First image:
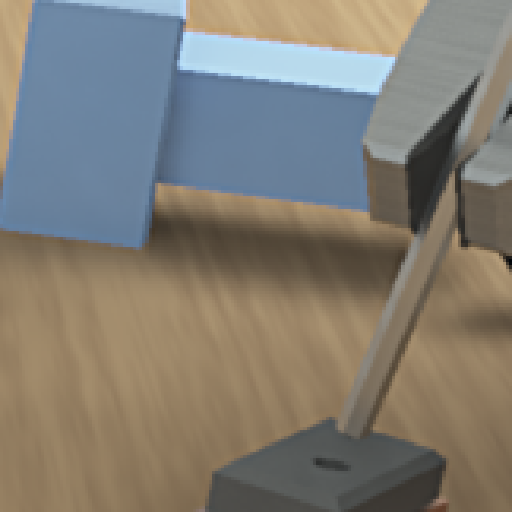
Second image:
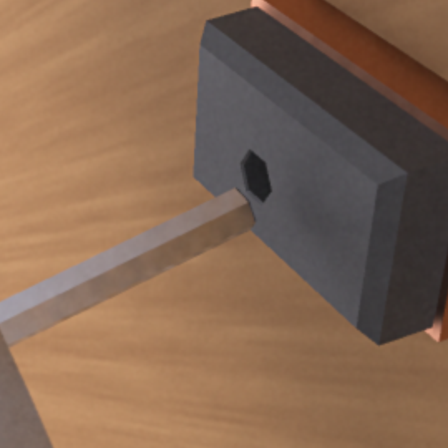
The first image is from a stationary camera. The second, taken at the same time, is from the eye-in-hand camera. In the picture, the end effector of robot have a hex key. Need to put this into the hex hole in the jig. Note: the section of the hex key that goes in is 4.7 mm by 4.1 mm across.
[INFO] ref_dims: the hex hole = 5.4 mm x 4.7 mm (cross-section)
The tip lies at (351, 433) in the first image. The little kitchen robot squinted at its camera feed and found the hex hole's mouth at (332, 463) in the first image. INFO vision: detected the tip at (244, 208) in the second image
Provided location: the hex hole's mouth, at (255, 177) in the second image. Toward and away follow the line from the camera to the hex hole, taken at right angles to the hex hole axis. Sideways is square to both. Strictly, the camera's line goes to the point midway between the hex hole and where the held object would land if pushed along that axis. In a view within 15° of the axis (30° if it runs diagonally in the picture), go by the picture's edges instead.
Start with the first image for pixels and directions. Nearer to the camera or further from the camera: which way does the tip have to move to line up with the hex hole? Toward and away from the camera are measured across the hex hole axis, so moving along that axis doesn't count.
nearer
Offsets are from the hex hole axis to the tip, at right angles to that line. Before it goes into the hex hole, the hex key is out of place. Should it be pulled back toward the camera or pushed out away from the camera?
Pulled back
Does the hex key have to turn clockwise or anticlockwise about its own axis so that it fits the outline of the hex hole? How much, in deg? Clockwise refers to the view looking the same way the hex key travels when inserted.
anticlockwise, 8°
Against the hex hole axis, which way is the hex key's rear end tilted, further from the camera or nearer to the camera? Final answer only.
nearer
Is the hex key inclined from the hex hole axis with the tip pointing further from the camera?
yes
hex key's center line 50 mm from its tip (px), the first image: (487, 109)
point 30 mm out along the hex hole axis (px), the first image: (374, 259)
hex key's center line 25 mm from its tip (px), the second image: (18, 318)
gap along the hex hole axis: 3.7 mm
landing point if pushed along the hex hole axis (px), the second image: (277, 197)
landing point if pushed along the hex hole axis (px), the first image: (346, 457)
